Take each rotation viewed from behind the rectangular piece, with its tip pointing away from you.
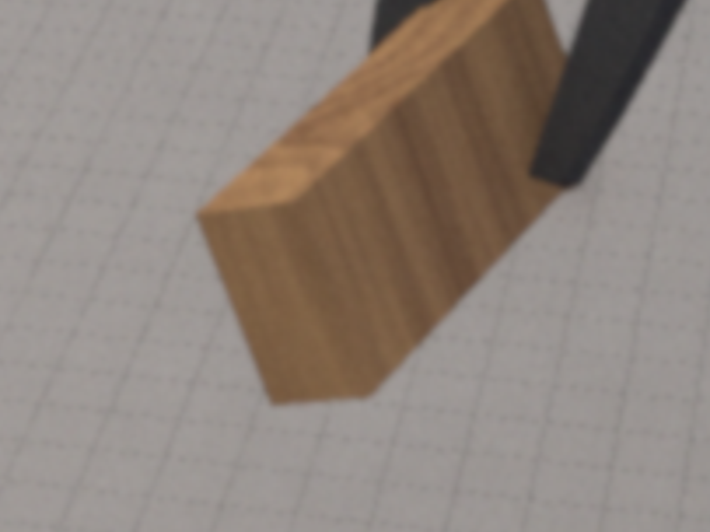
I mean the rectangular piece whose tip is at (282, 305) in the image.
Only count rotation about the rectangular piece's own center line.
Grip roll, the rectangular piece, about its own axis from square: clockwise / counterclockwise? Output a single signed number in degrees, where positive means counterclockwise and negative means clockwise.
-23
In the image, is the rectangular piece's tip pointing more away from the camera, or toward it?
toward
